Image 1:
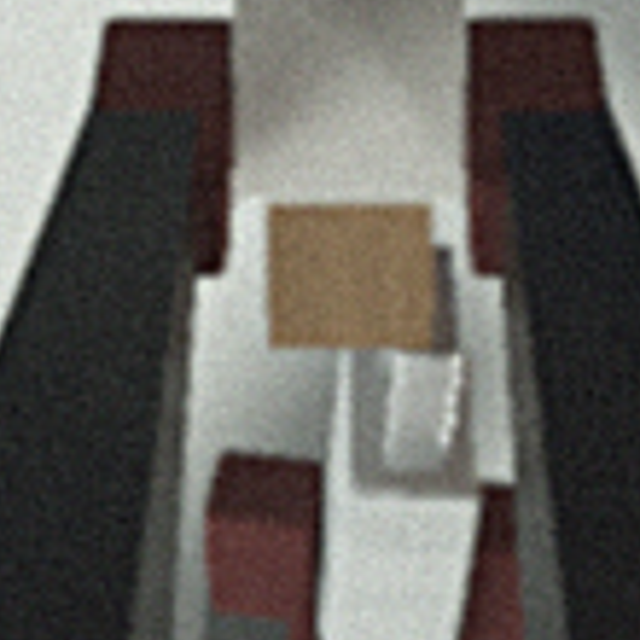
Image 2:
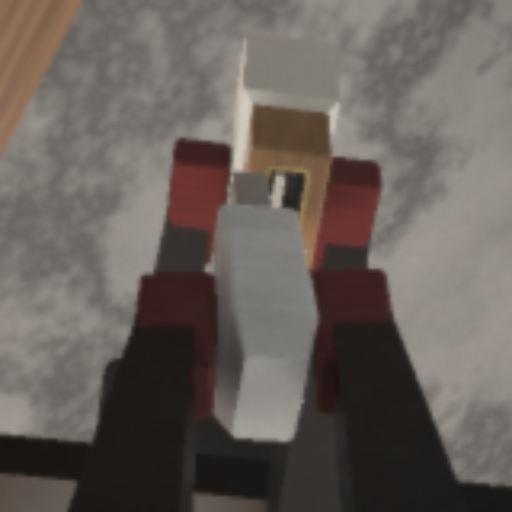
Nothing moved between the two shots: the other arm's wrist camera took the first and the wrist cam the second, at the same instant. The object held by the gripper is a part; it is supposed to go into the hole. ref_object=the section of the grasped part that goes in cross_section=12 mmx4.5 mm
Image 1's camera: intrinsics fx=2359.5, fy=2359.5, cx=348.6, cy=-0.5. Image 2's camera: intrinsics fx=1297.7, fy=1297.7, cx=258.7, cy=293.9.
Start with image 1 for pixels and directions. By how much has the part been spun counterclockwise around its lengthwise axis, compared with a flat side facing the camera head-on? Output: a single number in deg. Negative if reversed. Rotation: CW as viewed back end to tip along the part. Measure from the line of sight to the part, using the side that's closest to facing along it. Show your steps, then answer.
Across its tip, its midline runs from (395, 293) to (457, 297)
Square to the camera, that would run from (395, 291) to (457, 299)
So it's rolled about 8° clockwise
So: -8
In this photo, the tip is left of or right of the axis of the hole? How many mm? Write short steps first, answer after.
Tip at (426, 295), hole at (349, 262)
Gap along the axis ≈ 4.8 mm
Pushed straight in, it lands at (427, 244)
Its miss has a component of 78.3 px right
Scale that way ≈ 14.14 px/mm
Offset = 78.3 / 14.14 = 5.5 mm
So: Right, 5.5 mm
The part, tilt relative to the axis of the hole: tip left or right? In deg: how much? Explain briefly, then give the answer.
Tip at (426, 295)
30 mm back along its center line: (387, 574)
If it were straight, that would be at (419, 580)
The difference has a component of 31.7 px left
At about 12.59 px/mm, that's 31.7 / 12.59 = 2.5 mm
Its back end leans asin(2.5 / 30) = 5° that way, so its tip points right
So: Right, 5 degrees
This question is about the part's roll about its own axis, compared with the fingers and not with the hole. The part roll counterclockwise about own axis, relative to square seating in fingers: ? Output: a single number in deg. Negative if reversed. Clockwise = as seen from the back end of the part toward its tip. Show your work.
Across its tip, its midline runs from (395, 293) to (457, 297)
Square in the fingers, that would run from (395, 290) to (457, 300)
So it's rolled about 9° clockwise
So: -9
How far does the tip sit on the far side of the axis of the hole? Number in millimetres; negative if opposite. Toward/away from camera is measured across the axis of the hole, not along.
2.1
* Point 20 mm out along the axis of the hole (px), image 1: (349, 465)
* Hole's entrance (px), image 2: (282, 210)
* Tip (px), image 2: (243, 211)
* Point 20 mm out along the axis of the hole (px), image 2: (283, 291)
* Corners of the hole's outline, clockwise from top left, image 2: (270, 169), (306, 173), (293, 250), (258, 246)
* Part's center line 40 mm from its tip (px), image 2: (269, 396)
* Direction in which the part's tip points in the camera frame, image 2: [-0.08, -0.55, 0.83]
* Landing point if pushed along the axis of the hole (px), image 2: (243, 193)
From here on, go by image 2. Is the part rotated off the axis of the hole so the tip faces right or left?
Left
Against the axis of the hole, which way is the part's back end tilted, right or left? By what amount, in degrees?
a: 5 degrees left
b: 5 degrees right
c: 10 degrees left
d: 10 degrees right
b
